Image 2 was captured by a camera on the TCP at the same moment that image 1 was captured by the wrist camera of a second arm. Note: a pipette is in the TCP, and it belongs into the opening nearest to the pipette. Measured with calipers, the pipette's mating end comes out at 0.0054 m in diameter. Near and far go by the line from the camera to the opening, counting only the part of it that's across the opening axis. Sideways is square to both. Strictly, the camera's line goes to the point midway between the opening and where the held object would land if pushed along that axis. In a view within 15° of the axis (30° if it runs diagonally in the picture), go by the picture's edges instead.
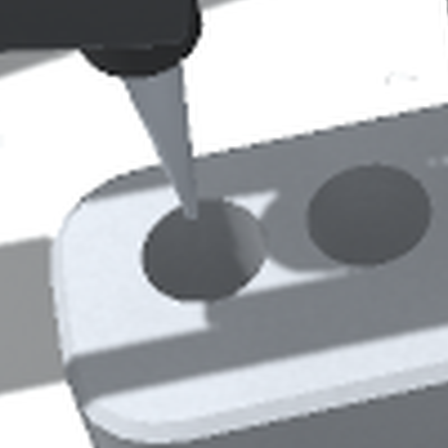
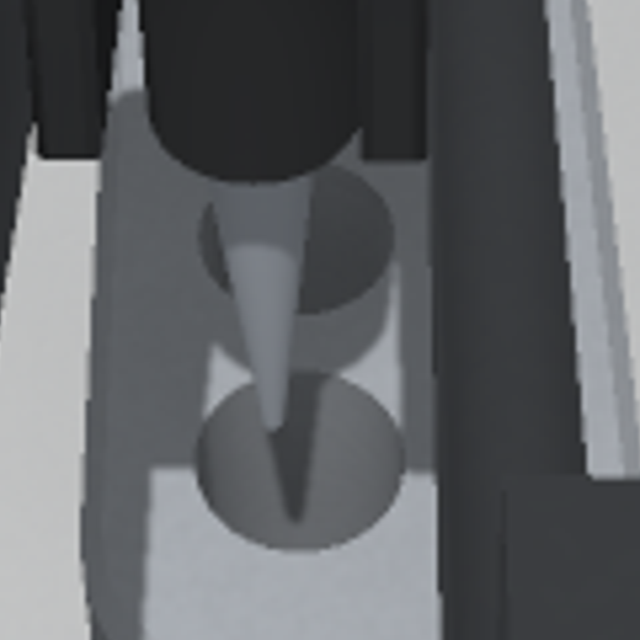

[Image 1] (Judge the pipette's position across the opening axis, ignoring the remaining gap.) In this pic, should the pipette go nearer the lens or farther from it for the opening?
Nearer

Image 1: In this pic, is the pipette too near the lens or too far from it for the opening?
Too far
